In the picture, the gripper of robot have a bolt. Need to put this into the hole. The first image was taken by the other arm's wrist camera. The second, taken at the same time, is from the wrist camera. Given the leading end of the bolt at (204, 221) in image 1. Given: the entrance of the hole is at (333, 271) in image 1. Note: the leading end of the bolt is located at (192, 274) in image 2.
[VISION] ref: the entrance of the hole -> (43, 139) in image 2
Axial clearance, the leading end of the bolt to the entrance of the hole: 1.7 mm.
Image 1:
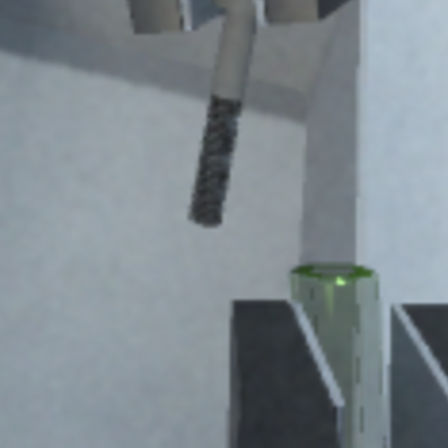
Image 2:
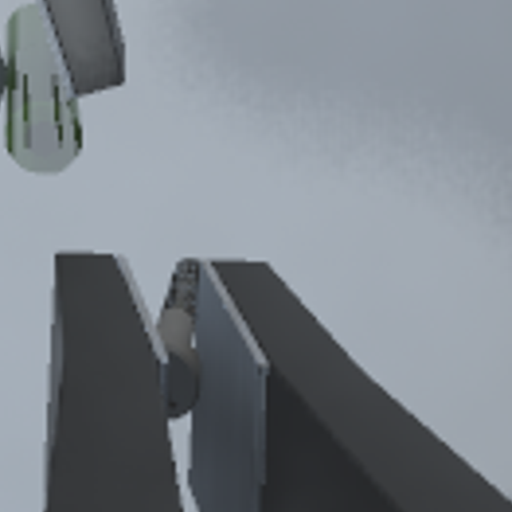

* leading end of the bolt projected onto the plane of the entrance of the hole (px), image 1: (204, 237)
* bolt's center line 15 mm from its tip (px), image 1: (226, 96)
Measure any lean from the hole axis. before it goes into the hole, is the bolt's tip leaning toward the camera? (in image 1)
no
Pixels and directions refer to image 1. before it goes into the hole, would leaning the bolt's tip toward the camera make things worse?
no
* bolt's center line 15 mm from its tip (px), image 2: (176, 325)
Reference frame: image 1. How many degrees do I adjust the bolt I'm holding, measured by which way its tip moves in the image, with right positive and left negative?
12°
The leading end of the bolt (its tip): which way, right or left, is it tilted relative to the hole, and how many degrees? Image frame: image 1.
Left, 12°
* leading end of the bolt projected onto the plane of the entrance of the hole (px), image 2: (190, 266)
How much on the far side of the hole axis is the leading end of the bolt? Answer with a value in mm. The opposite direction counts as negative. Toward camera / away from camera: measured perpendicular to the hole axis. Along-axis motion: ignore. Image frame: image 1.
17.9
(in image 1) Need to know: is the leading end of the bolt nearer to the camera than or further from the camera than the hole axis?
further
